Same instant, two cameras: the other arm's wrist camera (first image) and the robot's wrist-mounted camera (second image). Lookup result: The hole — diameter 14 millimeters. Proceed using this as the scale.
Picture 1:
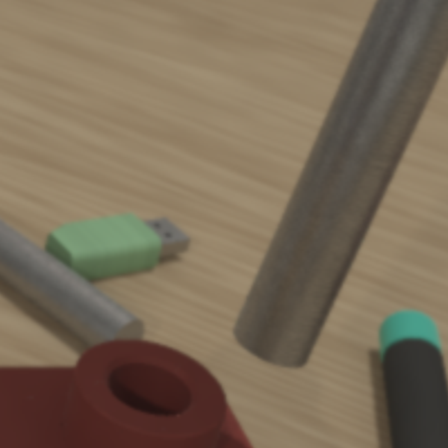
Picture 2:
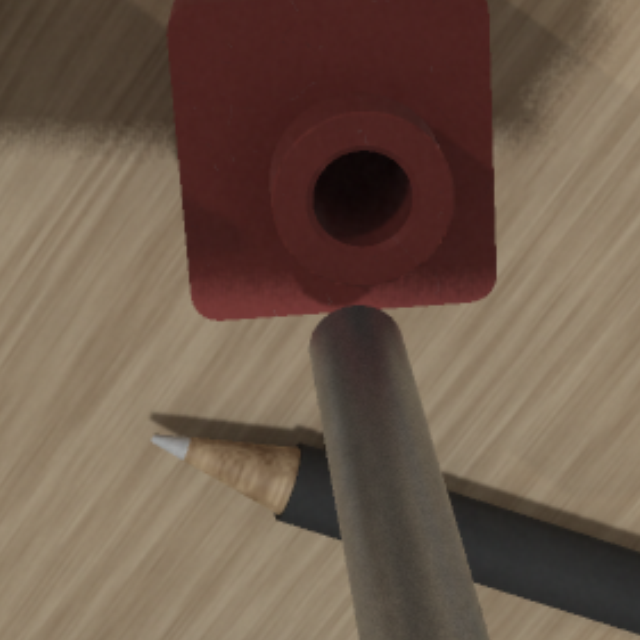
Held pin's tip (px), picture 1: (270,344)
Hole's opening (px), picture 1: (151,384)
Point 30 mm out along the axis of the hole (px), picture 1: (193,228)
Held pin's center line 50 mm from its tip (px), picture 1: (394,67)
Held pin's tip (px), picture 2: (356,346)
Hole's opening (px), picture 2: (363,201)
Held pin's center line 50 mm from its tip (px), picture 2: (410,584)
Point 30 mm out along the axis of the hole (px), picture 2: (382,272)
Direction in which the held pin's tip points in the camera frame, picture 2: [-0.05, -0.43, 0.90]
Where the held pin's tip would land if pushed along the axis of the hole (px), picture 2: (350,319)
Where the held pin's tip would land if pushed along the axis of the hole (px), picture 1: (254,394)

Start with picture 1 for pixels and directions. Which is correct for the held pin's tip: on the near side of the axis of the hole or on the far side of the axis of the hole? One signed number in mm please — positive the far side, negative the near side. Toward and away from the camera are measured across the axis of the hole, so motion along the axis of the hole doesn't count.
6.5

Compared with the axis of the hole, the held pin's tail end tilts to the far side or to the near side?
Far side
